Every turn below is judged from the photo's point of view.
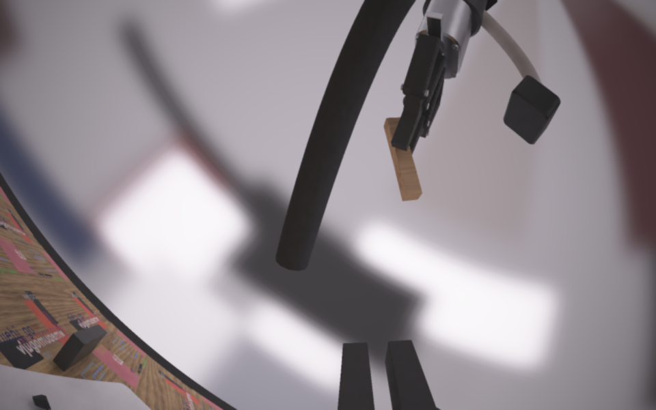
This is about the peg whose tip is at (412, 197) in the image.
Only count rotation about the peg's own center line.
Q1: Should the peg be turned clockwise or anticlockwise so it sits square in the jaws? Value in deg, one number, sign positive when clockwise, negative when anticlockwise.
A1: -20
